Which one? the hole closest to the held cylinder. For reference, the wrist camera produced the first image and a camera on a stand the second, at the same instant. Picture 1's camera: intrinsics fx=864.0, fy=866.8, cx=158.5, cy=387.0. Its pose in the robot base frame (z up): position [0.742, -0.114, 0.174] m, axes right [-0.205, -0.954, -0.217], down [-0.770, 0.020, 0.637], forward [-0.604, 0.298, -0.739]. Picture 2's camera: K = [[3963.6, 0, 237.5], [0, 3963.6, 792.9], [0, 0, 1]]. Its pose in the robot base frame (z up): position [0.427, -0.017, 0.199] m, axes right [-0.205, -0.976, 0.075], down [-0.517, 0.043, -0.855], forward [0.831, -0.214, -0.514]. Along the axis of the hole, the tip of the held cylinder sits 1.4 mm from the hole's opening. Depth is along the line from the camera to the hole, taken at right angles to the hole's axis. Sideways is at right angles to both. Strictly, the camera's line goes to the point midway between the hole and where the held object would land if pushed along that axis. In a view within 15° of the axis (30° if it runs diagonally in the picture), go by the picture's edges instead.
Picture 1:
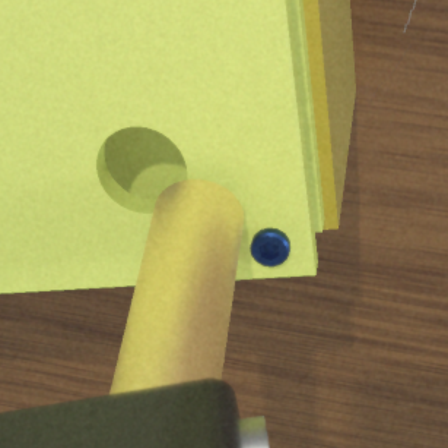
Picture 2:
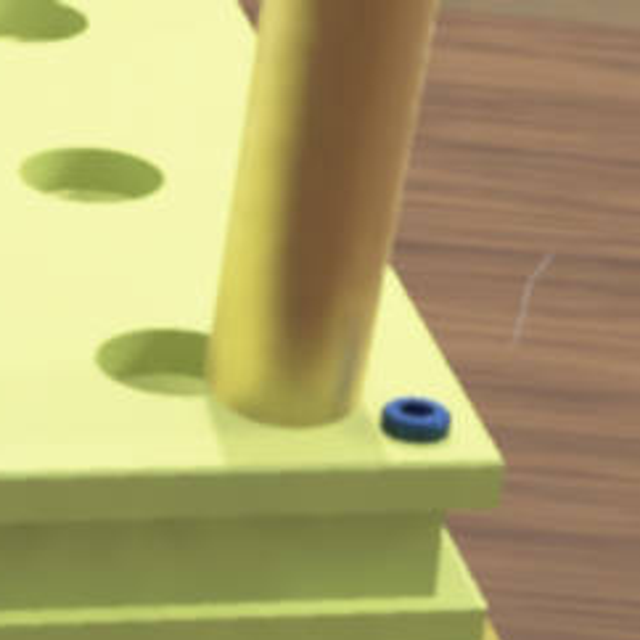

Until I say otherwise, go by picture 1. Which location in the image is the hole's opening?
[141, 171]
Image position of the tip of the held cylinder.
[198, 215]
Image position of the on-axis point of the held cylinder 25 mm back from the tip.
[171, 359]
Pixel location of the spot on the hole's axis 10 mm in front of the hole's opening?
[122, 208]
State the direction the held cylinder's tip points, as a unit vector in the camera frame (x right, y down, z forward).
[0.16, -0.79, 0.60]
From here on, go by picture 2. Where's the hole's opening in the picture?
[175, 361]
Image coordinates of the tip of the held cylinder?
[284, 379]
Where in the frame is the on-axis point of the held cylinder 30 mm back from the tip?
[343, 36]
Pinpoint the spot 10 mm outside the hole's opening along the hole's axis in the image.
[184, 240]
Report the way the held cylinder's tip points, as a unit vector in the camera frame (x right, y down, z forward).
[-0.13, 0.73, 0.67]
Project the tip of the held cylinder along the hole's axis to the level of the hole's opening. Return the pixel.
[282, 396]
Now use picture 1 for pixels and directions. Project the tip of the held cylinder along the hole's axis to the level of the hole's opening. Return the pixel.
[200, 210]
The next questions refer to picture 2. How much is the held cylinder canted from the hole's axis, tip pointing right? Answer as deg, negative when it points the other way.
-4
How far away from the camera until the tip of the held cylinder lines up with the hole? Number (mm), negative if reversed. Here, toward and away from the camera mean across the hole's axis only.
5
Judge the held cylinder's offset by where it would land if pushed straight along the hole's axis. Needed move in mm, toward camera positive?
-5 mm
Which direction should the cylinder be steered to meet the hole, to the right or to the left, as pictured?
It should be steered to the left.
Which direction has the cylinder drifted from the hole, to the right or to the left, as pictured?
It has drifted to the right.
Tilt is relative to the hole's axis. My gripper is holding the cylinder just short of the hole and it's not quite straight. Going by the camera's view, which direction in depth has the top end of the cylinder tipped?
Toward the camera
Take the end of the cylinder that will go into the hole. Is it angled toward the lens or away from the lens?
Away from the lens
